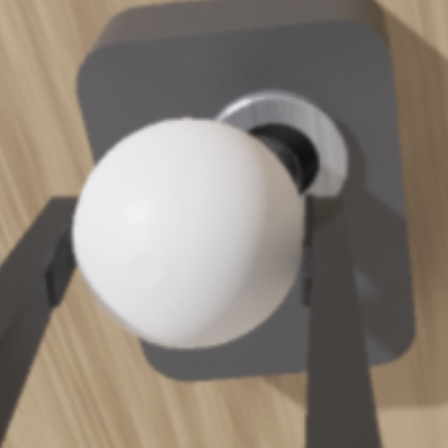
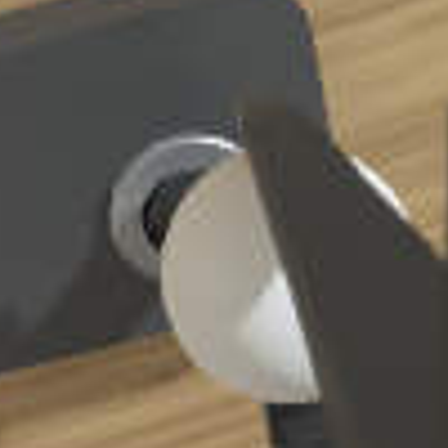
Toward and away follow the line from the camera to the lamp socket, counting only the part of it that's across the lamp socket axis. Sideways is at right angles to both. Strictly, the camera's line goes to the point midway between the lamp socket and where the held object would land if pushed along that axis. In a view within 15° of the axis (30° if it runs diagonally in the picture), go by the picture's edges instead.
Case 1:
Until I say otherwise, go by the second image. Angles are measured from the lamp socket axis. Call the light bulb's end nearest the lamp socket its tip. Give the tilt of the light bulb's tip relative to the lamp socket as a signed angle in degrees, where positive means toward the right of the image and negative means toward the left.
-16.3°
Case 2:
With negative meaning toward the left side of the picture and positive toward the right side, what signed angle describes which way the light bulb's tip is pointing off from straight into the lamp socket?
-16.3°
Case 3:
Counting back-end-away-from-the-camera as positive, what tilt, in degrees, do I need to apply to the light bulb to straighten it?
11.1 degrees
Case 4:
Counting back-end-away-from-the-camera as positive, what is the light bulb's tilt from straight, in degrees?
-11.1 degrees
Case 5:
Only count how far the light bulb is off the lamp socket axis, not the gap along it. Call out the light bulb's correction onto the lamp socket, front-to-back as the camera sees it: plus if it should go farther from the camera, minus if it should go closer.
+2 mm
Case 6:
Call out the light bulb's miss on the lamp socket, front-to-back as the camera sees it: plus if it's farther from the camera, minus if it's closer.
-2 mm
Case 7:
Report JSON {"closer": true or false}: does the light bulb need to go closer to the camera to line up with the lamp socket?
{"closer": false}
